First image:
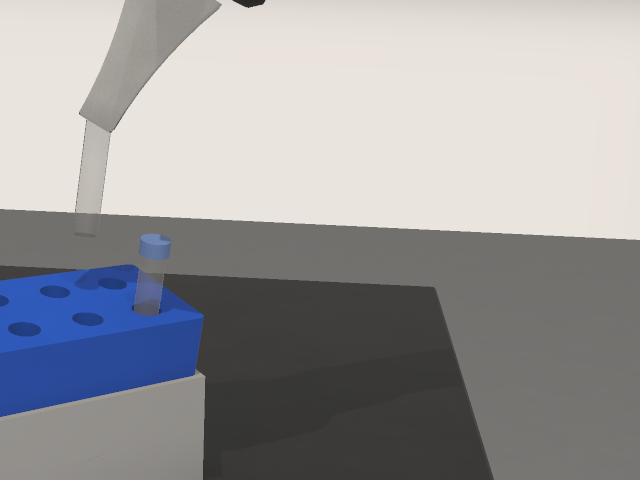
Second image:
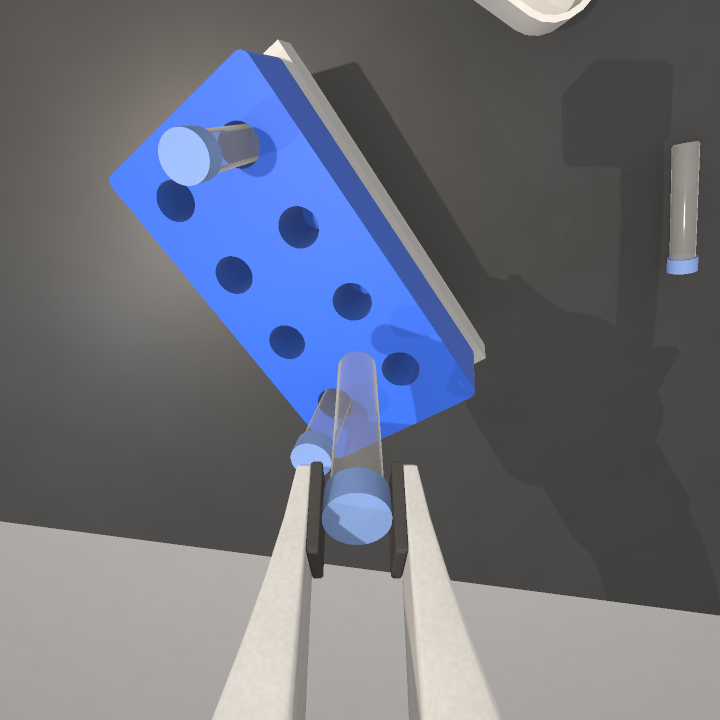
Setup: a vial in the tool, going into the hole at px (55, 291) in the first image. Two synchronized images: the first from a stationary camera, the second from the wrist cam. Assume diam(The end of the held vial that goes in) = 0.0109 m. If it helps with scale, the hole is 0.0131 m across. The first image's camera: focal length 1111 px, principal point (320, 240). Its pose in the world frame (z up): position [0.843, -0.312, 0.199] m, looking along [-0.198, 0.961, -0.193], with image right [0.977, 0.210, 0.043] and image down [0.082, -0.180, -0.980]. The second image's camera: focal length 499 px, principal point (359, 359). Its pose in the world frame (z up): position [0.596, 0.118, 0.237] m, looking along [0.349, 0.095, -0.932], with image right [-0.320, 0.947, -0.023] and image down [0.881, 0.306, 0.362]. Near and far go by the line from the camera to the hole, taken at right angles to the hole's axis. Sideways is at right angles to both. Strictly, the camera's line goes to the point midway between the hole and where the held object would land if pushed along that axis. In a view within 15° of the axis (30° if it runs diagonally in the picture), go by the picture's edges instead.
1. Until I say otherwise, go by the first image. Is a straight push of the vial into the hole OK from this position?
No. Swing the vial's rear end 11° nearer to the camera, pivoting on its leading end. Move the vial 10 mm to the left and 6 mm nearer to the camera. Then push it straight in.
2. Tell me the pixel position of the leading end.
(84, 234)
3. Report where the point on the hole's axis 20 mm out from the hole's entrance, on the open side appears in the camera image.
(59, 249)
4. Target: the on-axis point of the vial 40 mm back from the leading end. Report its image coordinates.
(96, 143)
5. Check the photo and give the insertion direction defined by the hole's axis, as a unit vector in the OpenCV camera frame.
[-0.17, 0.93, 0.33]
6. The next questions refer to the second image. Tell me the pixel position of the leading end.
(357, 366)
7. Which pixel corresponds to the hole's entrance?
(352, 302)
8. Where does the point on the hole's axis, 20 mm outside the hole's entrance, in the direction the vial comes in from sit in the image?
(338, 326)
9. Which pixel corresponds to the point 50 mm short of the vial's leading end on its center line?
(357, 486)
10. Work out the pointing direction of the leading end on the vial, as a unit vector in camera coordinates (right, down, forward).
[-0.01, -0.47, 0.88]
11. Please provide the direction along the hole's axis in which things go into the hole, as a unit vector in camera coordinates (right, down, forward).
[0.19, -0.46, 0.87]
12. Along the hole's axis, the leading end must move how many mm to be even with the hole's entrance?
26 mm
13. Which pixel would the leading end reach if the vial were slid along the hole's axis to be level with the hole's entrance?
(371, 330)
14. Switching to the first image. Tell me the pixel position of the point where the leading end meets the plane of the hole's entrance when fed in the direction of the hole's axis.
(78, 288)
